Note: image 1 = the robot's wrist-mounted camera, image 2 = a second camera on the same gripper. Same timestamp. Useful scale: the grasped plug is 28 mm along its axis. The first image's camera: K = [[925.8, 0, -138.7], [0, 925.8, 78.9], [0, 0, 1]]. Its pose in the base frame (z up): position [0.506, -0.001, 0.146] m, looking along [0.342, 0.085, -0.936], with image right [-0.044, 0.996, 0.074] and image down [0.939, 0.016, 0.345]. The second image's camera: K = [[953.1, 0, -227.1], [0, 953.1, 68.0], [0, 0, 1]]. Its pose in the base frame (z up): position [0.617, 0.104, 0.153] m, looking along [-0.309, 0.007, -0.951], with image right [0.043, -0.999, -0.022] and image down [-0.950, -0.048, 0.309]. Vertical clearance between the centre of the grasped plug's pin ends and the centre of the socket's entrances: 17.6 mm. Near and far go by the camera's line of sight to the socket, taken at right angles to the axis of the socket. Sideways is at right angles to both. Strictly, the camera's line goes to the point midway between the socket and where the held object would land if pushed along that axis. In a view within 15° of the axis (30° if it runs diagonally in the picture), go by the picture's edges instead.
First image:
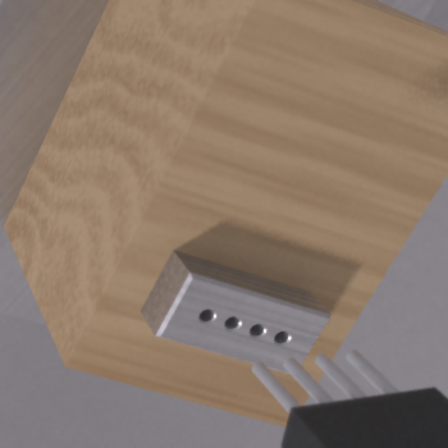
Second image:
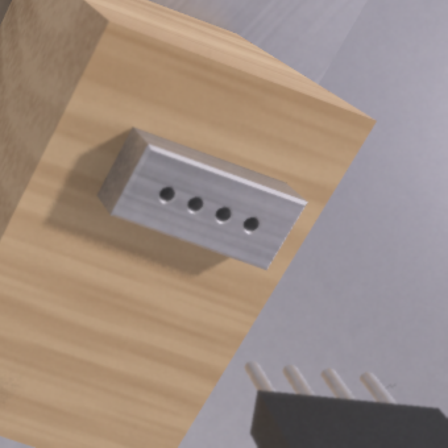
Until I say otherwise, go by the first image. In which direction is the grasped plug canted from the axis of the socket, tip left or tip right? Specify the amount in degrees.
left, 4°

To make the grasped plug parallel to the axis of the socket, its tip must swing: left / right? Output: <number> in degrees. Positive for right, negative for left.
4

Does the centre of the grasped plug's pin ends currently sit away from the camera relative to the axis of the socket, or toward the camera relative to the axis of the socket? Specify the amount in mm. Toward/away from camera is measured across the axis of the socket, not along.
toward, 9 mm

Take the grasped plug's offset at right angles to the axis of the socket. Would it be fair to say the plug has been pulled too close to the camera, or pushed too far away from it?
pulled

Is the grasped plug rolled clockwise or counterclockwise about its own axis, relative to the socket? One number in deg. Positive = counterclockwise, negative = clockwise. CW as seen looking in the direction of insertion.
19

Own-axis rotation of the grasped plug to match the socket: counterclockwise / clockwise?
clockwise

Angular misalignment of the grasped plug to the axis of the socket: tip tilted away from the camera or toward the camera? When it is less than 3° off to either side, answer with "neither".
toward

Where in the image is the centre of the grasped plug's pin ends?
(305, 361)

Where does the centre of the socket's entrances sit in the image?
(245, 327)

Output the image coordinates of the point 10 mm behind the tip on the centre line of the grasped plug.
(376, 435)

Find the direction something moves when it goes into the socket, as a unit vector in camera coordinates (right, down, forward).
[-0.07, -0.34, 0.94]

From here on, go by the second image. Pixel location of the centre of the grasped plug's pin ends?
(309, 372)

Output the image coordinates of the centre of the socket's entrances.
(210, 210)

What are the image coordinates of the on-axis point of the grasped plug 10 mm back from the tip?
(353, 437)

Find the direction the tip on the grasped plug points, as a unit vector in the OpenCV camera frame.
[0.15, -0.25, 0.96]

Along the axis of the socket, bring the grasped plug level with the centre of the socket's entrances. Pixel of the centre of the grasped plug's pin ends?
(230, 278)

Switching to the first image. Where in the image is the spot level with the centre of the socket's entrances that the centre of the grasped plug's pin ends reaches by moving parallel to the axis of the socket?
(226, 266)

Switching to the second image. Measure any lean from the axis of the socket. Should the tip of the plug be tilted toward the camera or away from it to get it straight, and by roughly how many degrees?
Toward the camera, 7°

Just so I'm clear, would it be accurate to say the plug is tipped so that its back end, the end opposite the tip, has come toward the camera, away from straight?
Yes
